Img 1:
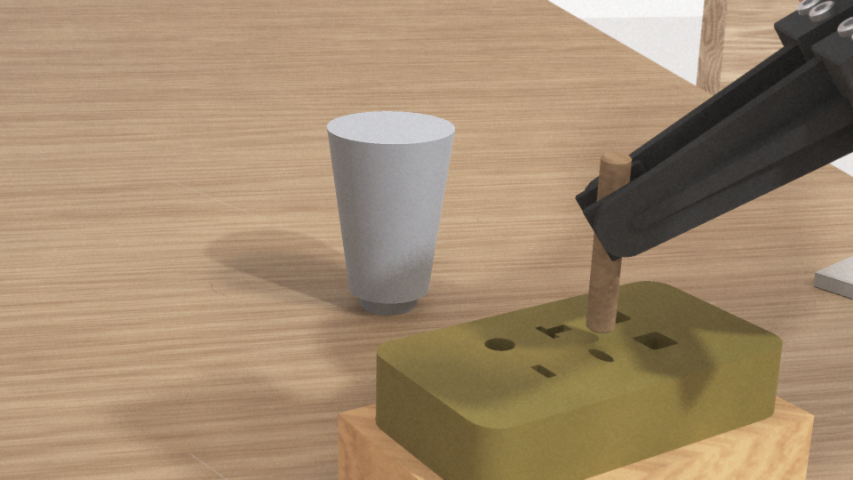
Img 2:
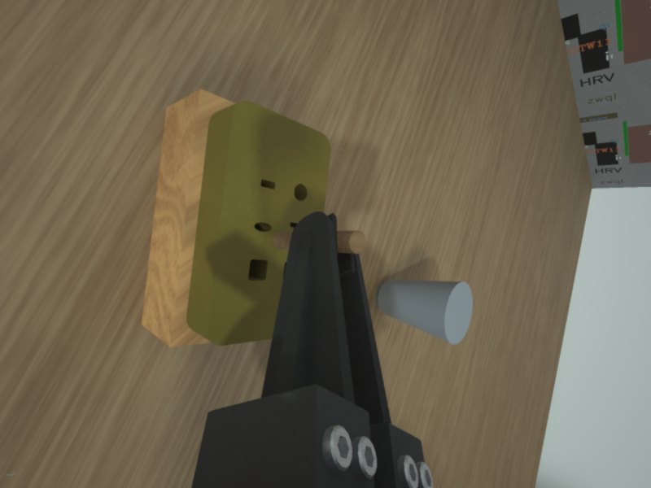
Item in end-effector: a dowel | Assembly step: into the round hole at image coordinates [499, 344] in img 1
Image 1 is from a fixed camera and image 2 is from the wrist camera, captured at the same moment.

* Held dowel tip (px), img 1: (600, 327)
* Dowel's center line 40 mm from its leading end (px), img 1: (615, 165)
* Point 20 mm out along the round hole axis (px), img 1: (503, 262)
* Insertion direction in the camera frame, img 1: [-0.02, 0.94, 0.34]
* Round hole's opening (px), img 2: (300, 192)
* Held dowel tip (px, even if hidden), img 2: (280, 240)
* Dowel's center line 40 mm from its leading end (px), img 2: (353, 242)
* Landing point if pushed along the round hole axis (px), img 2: (274, 239)
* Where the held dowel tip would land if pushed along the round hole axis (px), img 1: (599, 342)
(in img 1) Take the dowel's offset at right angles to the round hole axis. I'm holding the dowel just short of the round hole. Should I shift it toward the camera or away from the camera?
I should shift it toward the camera.
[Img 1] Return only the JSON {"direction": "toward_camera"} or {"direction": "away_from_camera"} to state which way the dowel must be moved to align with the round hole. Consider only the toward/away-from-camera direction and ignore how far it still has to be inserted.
{"direction": "toward_camera"}
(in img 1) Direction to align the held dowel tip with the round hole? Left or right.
Left
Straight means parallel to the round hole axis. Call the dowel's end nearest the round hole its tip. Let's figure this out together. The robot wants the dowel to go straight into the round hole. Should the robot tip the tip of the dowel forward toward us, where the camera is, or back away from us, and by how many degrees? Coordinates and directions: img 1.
Forward toward us, 6 degrees.
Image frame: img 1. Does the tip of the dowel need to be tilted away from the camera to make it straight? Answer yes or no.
no
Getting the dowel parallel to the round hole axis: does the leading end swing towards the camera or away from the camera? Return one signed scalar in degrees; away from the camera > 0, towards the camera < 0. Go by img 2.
-5
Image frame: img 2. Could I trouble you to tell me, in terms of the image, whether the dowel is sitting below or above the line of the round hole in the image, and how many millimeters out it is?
Below, 19 mm
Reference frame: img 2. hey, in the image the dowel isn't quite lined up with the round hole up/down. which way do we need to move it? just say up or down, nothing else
up
